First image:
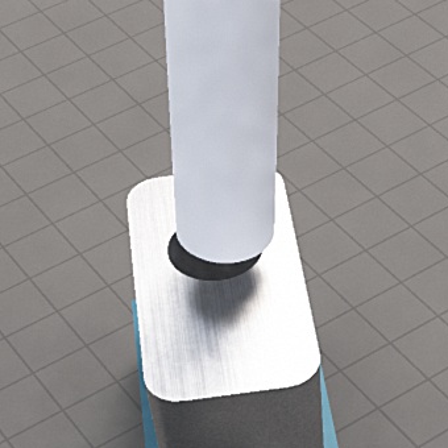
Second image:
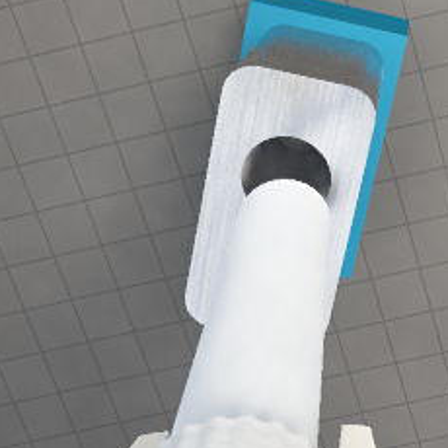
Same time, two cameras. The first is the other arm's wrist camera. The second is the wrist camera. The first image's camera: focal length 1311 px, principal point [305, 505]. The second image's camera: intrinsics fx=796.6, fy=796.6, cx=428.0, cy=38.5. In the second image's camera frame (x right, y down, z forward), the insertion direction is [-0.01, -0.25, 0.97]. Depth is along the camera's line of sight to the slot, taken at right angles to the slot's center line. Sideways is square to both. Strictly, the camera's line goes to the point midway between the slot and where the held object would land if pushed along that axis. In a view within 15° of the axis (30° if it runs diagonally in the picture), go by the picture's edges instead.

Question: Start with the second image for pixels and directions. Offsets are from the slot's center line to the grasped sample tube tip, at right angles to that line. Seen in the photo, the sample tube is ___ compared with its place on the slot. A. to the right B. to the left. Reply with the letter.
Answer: A
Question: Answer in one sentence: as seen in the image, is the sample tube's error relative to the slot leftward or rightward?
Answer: Its error is rightward.
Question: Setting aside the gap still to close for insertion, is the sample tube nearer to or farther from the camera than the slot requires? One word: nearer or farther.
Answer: farther
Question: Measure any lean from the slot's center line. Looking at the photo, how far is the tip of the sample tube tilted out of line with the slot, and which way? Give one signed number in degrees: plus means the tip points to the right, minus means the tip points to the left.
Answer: -4°
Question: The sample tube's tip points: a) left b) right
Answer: a
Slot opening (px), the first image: [215, 246]
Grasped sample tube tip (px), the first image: [225, 233]
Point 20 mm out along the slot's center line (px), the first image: [205, 170]
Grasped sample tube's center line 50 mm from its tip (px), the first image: [222, 7]
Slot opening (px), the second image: [286, 178]
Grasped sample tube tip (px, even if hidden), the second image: [285, 219]
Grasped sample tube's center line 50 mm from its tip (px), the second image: [258, 366]
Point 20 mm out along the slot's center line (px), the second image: [269, 219]
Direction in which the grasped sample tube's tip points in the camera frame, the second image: [-0.09, -0.25, 0.96]
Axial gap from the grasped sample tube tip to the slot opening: 8 mm
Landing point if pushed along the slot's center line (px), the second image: [291, 202]
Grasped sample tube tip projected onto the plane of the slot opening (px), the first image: [229, 263]
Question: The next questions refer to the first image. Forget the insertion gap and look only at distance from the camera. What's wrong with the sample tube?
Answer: Too close to the camera.
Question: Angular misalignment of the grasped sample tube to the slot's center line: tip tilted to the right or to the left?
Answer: Left
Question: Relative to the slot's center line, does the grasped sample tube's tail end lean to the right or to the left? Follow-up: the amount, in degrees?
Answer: Right, 5 degrees
